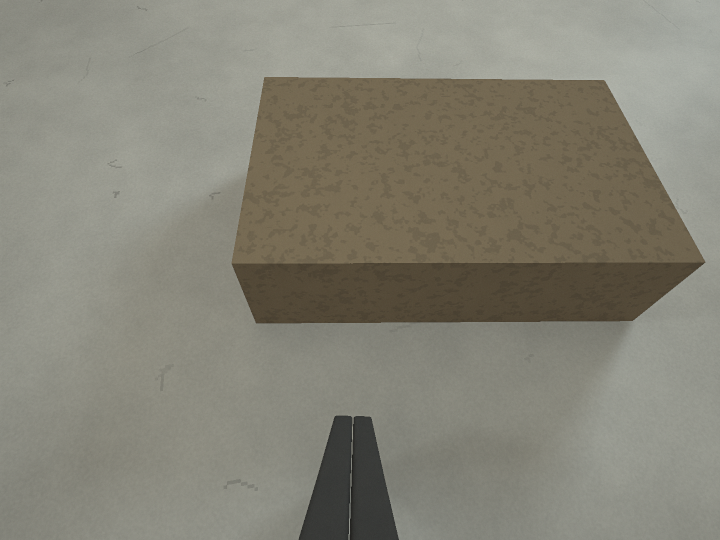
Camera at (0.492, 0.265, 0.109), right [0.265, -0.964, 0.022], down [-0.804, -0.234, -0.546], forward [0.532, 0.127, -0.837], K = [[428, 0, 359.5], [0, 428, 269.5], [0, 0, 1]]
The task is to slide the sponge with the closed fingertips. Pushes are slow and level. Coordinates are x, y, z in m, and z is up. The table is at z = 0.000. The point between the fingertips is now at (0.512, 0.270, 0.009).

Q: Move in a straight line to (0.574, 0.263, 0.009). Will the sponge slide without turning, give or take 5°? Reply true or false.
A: true

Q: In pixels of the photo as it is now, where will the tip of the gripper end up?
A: (433, 234)
